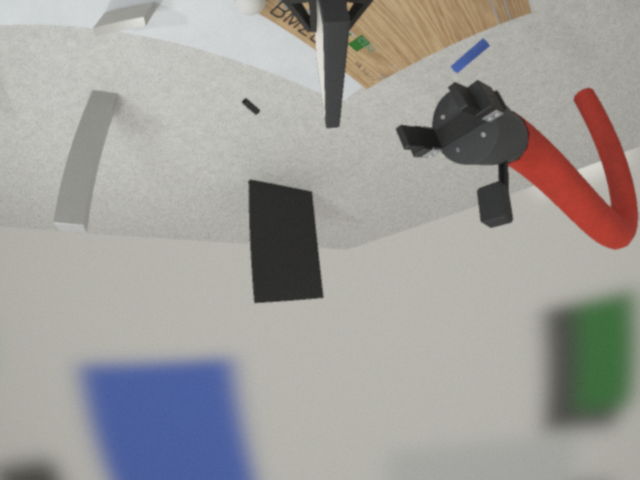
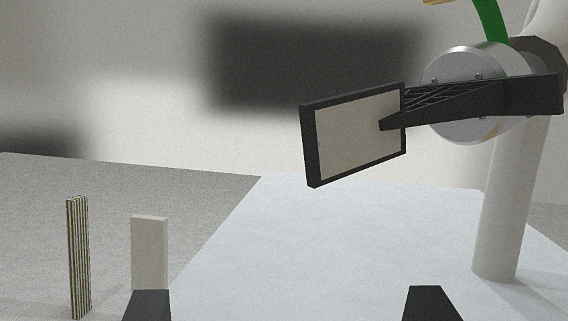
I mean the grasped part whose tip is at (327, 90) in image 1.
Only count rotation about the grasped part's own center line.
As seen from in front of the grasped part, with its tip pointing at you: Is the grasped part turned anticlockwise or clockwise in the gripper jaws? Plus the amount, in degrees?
Clockwise, 7 degrees
